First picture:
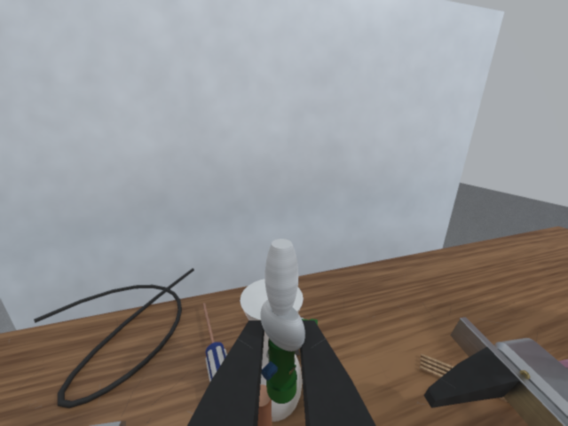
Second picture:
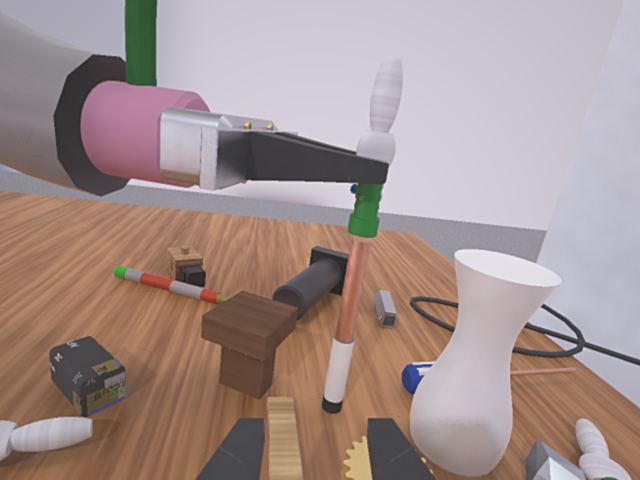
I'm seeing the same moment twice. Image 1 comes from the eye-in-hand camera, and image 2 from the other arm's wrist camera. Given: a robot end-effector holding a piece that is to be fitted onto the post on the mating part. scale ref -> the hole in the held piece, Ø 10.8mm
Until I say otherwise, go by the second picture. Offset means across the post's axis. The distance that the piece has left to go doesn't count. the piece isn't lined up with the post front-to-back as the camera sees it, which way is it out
forward, toward the camera
